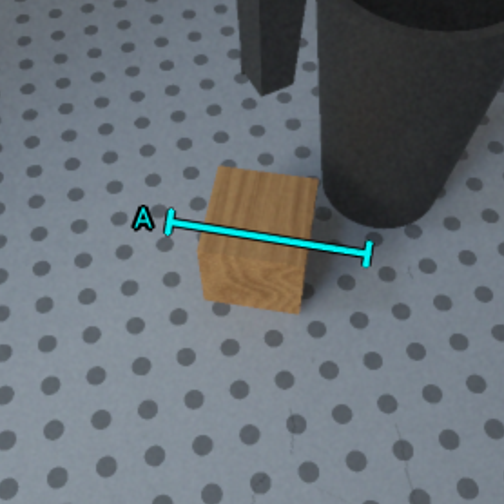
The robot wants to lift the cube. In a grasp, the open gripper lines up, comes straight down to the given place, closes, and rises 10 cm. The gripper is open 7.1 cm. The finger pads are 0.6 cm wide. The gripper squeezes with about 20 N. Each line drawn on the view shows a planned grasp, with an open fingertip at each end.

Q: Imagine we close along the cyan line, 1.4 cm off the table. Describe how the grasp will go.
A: It's held firmly, and lifts cleanly.
